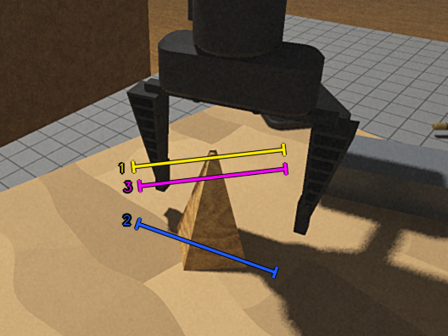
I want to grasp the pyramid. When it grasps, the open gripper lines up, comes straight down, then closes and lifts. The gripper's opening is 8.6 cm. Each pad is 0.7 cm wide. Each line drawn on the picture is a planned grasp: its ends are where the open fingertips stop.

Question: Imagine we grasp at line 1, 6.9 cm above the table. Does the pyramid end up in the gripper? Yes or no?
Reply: Yes
